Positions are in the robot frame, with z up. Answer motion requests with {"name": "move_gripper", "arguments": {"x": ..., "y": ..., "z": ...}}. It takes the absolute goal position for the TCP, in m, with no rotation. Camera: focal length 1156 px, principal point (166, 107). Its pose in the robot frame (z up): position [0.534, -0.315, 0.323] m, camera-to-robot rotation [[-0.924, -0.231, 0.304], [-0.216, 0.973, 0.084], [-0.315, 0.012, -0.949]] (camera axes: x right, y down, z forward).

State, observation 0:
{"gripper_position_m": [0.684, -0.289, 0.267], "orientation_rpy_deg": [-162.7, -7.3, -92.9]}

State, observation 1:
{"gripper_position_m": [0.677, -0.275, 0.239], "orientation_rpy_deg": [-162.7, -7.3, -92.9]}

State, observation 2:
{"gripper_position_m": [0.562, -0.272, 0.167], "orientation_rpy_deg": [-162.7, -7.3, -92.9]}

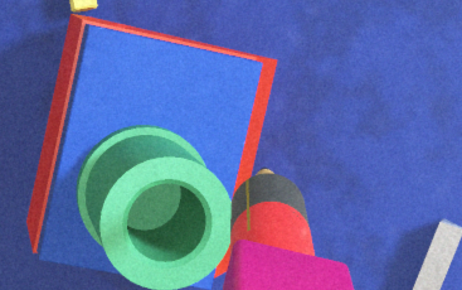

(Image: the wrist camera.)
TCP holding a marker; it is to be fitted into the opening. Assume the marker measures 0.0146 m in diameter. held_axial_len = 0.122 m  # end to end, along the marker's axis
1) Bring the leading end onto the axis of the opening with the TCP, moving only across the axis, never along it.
{"name": "move_gripper", "arguments": {"x": 0.573, "y": -0.251, "z": 0.173}}
